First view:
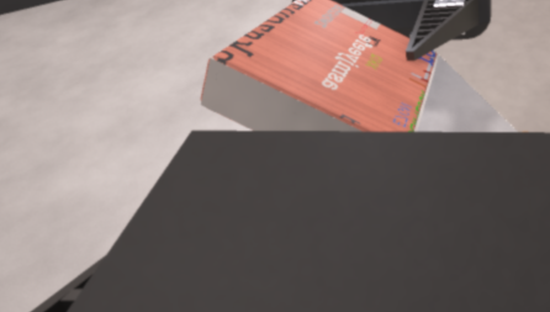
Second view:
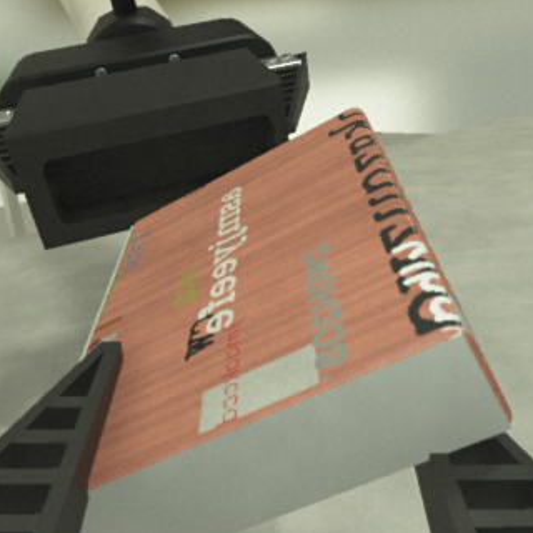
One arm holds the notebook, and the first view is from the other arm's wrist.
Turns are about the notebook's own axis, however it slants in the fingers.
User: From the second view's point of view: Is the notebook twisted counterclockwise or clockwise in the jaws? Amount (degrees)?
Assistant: 30° counterclockwise

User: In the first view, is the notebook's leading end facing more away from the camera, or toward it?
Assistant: Toward

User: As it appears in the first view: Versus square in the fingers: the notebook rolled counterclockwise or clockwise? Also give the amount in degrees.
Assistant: 30° clockwise
